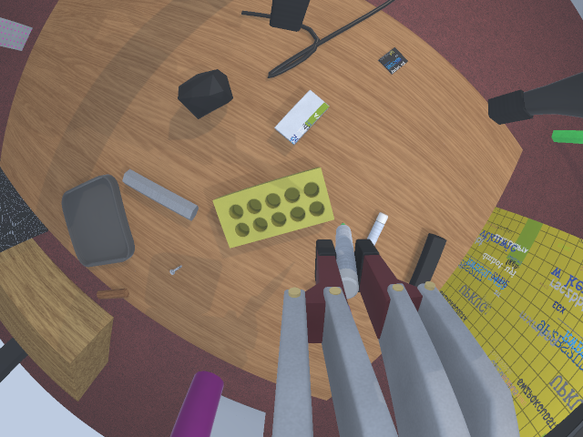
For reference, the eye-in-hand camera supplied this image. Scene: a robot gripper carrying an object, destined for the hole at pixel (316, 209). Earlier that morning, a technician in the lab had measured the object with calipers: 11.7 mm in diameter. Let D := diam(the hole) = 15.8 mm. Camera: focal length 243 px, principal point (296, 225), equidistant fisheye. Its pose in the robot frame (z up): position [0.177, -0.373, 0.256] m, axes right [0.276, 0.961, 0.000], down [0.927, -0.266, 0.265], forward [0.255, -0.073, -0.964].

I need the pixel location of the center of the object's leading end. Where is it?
(342, 223)
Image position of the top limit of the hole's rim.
(316, 201)
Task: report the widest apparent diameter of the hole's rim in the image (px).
15 px
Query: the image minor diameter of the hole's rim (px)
15 px
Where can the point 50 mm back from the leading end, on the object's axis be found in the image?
(344, 242)
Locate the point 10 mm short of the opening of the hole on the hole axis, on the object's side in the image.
(317, 211)
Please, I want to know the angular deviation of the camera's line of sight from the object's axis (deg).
16°
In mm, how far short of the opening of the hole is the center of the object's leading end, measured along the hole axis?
Hard to tell from nearly end-on: probably 29 to 55 mm. A side view would help.
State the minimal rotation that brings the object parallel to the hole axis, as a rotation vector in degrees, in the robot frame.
[-9, 2, 0]
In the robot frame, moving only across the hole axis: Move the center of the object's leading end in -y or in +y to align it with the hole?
-y
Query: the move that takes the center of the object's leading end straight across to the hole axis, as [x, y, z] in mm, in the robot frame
[-8.6, -18.0, 0.0]
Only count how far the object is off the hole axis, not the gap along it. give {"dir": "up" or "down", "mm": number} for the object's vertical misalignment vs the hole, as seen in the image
{"dir": "down", "mm": 3.3}
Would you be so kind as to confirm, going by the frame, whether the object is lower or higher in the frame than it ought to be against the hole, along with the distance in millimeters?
Lower, 3.3 mm
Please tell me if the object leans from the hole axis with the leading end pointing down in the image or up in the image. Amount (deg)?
Up, 1°
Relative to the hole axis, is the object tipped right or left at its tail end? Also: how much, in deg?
Left, 9°
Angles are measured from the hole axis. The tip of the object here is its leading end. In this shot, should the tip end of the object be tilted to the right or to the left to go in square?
It should be tilted to the left.
